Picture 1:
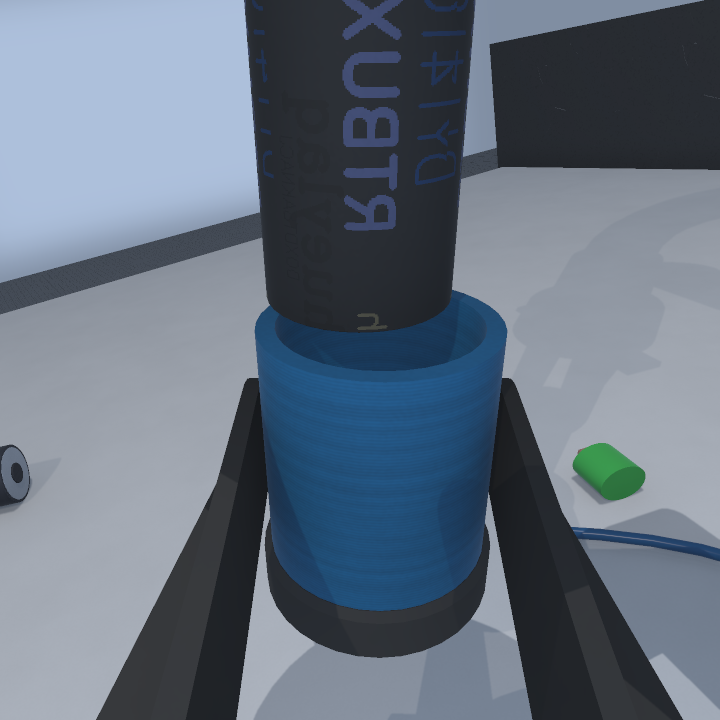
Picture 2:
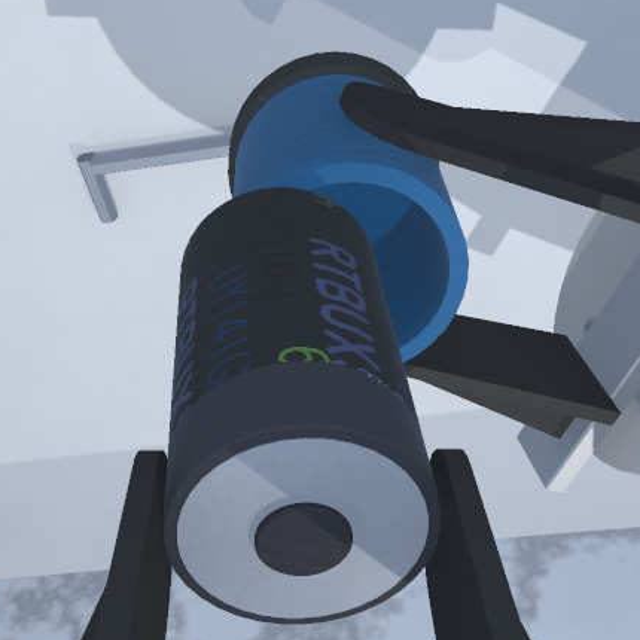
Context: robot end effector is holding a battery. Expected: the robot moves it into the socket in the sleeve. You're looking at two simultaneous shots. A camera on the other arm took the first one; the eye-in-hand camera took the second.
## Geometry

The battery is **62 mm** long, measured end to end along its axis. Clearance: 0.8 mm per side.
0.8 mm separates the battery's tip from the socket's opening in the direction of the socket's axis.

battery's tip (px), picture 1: (359, 293)
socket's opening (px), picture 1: (380, 321)
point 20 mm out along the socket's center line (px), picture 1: (382, 199)
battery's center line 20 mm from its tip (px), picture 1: (359, 180)
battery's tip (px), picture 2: (278, 278)
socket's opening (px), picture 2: (347, 278)
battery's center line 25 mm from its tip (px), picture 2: (286, 362)
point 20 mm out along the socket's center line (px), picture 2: (356, 342)
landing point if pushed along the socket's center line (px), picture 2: (278, 276)
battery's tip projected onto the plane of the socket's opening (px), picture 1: (359, 296)

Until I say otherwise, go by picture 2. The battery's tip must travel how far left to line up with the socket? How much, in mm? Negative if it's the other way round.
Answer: -12

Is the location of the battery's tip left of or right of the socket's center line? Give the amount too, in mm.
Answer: 12 mm left

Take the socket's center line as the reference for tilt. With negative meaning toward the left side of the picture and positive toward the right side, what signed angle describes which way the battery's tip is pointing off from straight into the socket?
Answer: -2°

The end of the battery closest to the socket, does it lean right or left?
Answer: It leans left.

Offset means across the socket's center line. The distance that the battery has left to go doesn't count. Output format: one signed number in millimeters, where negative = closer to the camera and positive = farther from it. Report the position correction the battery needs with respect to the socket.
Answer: 2

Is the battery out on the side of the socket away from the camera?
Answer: No

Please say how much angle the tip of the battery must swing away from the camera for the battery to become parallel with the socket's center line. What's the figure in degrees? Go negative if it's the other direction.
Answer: 1

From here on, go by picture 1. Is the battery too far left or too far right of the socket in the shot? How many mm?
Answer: Left, 4 mm

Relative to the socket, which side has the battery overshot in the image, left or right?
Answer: Left

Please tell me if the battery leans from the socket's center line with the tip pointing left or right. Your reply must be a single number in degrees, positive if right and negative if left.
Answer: 0

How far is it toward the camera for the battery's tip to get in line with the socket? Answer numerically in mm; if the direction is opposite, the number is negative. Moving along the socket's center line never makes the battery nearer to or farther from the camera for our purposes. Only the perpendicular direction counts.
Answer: 11

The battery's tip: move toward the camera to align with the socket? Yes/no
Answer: yes
